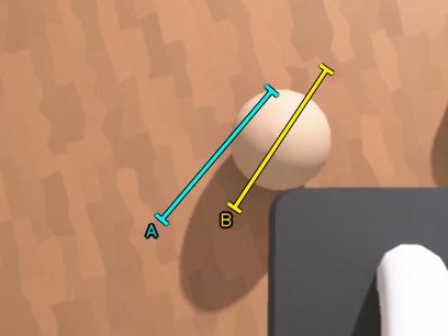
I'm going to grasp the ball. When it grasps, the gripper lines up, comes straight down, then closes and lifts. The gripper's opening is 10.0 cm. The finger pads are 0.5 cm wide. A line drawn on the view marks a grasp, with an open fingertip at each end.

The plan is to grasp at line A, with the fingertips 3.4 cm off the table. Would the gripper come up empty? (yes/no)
yes
